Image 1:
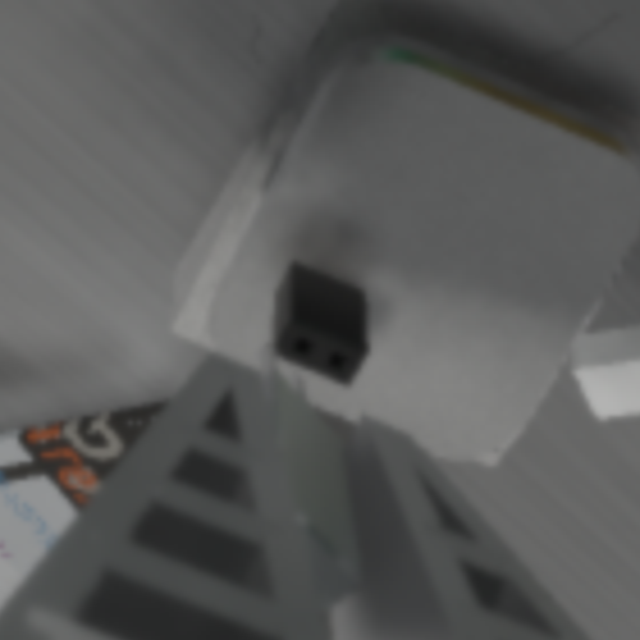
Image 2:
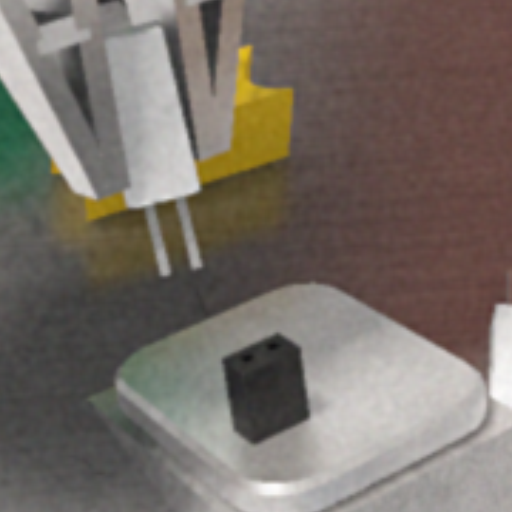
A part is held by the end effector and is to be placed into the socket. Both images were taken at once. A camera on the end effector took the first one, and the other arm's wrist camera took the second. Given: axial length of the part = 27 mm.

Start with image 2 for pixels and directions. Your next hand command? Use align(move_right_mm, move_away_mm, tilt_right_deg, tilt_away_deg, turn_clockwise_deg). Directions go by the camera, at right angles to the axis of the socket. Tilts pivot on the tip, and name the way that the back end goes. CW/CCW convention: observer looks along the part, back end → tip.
align(7.3, -1.3, 4, -8, -25)

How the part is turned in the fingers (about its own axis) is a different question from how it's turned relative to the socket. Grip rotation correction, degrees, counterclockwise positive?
+25°
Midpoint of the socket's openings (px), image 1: (320, 355)
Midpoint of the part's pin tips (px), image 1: (281, 364)
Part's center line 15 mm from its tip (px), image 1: (290, 462)
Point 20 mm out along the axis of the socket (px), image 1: (321, 506)
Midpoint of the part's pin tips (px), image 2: (181, 270)
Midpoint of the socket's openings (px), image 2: (260, 350)
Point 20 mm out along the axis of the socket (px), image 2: (237, 191)
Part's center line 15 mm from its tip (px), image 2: (150, 142)
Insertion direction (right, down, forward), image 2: [0.15, 0.89, 0.43]
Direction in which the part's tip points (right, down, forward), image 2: [0.22, 0.93, 0.31]
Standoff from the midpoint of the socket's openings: 11.0 mm
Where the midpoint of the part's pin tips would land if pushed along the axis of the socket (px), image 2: (195, 354)
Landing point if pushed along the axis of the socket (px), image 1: (283, 290)

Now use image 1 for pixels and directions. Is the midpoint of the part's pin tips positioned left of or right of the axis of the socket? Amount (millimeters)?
3.4 mm left
